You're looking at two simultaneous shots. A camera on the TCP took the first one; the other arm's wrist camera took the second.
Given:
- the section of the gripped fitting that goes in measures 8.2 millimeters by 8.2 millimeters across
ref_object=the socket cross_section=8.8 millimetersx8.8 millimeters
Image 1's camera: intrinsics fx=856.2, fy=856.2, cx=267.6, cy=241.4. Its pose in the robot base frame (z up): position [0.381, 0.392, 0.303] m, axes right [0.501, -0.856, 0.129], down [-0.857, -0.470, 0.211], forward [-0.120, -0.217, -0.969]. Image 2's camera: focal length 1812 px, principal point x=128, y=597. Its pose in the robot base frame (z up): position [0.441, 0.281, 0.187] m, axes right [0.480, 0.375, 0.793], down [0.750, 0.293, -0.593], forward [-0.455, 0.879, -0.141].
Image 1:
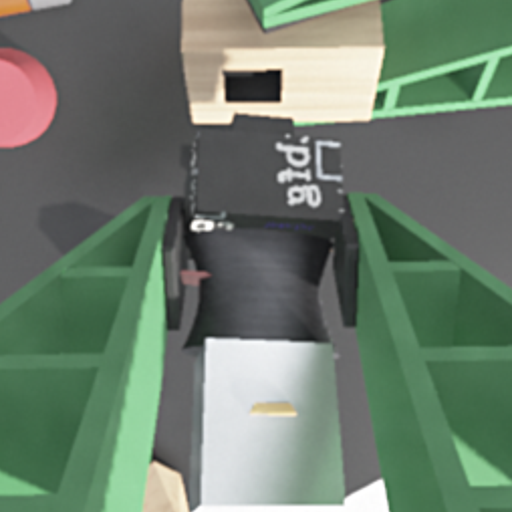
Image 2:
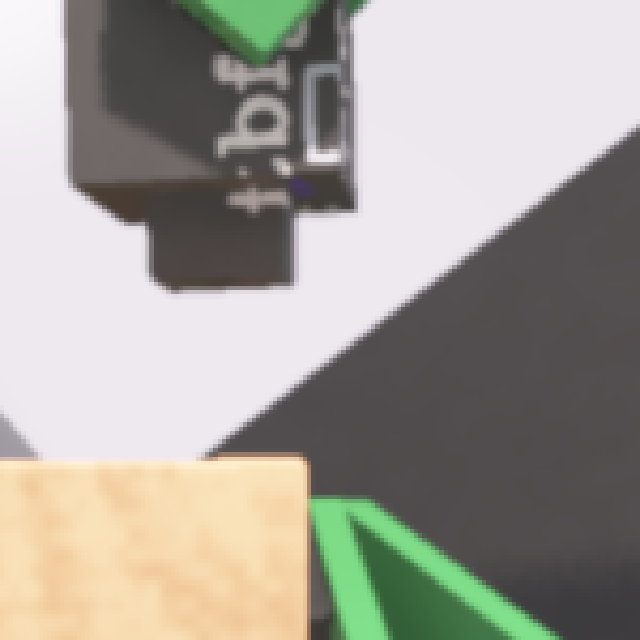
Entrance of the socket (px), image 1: x=253, y=87
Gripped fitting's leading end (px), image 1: x=257, y=129
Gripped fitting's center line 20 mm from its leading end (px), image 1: x=260, y=266
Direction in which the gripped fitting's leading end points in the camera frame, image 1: [-0.02, -0.92, 0.39]
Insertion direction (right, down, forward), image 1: [-0.02, -0.91, 0.41]
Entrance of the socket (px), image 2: x=135, y=462
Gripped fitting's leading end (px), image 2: x=224, y=284
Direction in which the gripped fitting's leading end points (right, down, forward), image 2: [0.03, 1.00, 0.07]
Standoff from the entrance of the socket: 10.8 mm
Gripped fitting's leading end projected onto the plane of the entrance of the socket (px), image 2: x=225, y=461
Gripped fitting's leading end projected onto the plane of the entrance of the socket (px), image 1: x=256, y=64
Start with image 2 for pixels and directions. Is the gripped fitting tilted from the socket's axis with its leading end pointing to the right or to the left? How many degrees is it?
1° right
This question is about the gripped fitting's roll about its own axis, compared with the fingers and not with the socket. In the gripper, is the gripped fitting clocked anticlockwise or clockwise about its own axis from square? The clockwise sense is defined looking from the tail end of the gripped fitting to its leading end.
Clockwise
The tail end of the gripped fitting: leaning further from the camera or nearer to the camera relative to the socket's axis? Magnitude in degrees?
0°
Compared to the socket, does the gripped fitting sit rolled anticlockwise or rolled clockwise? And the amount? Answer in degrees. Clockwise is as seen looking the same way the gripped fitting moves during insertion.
12° clockwise
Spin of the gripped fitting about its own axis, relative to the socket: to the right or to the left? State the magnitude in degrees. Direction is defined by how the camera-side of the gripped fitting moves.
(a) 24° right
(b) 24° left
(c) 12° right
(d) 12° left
d
